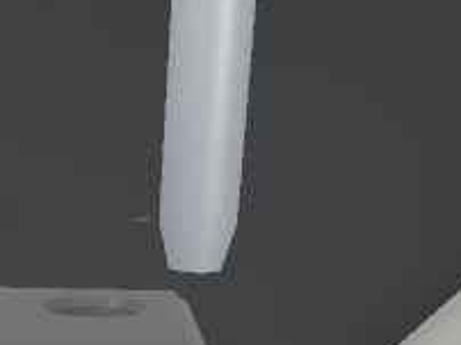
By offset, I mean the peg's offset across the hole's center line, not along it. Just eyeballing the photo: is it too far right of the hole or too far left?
It's too far right.
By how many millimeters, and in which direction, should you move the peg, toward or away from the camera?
22.7 mm toward the camera
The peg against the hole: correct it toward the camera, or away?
toward the camera
